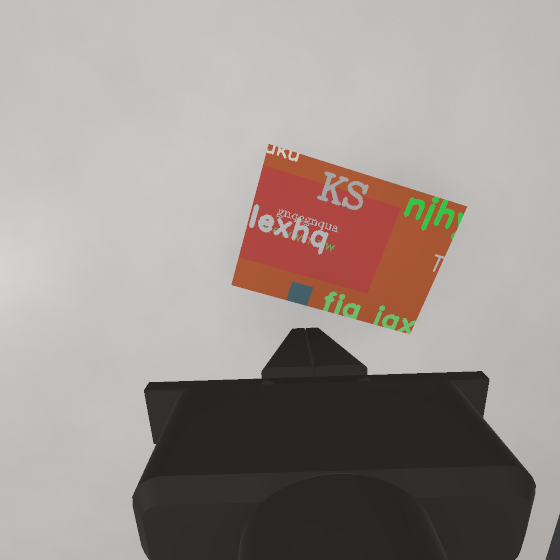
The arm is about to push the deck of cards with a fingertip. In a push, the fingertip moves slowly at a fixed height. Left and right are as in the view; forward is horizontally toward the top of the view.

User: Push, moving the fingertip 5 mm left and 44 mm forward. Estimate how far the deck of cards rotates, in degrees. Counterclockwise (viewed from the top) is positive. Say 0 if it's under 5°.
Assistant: -23
